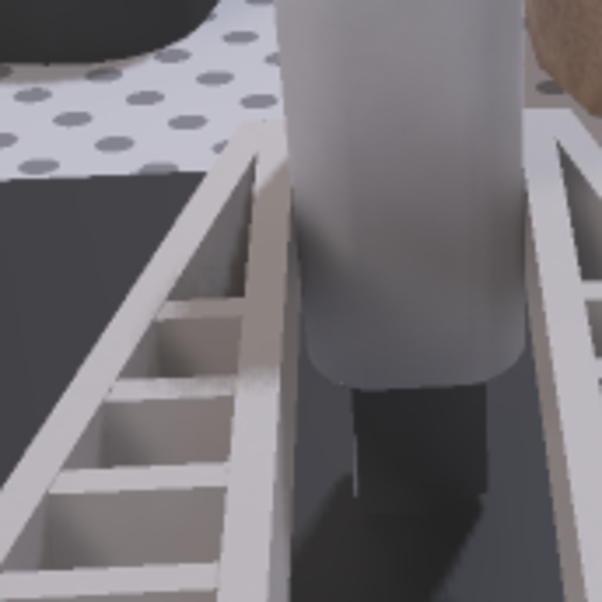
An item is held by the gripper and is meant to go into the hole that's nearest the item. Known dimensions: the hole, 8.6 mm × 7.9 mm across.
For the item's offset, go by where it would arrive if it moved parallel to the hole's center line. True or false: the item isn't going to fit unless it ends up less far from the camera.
False
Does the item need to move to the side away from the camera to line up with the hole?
Yes
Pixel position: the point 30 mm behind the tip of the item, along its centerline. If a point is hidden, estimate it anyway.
(402,82)
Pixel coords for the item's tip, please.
(422,459)
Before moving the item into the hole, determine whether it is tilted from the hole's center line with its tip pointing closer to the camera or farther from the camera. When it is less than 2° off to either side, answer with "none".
Farther
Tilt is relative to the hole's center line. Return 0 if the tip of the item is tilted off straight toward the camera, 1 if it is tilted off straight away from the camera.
1
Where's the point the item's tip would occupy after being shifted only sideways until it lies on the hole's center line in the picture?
(419,433)
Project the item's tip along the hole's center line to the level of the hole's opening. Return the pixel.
(423,482)
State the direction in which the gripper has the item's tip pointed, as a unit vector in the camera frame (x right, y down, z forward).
[0.01, 0.71, 0.70]
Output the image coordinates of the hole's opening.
(420,456)
